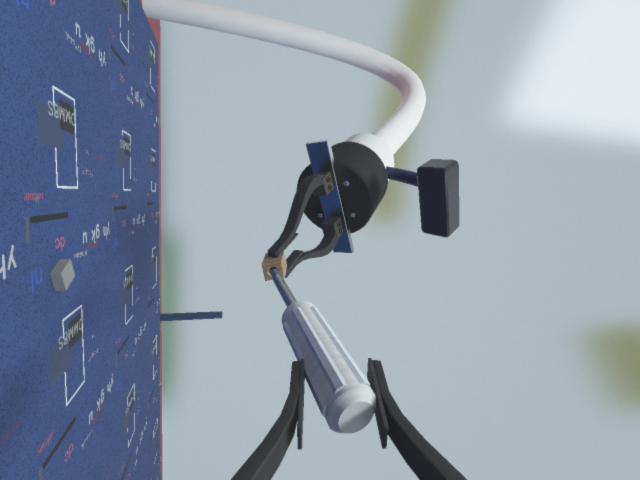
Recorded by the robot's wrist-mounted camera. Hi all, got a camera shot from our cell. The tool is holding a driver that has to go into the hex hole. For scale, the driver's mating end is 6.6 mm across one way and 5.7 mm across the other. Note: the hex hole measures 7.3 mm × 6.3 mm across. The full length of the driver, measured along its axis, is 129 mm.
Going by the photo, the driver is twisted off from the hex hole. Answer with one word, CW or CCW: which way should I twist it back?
CCW
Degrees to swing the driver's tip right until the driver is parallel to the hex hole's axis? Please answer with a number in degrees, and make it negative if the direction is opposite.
18
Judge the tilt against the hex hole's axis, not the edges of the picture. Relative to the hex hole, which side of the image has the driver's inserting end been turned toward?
Left
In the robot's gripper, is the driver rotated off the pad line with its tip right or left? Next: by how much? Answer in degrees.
19 degrees left
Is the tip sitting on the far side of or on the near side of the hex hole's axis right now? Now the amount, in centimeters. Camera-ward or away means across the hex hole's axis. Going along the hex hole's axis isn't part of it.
0.44 cm to the near side
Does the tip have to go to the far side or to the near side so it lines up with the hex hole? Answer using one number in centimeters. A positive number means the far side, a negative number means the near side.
0.44
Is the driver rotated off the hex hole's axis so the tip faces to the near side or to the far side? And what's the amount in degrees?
6 degrees to the far side
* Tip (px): (274, 272)
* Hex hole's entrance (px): (273, 271)
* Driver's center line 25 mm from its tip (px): (283, 288)
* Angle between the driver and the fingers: 19 degrees
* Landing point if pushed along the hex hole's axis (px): (275, 266)
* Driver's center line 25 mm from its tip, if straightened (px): (269, 289)
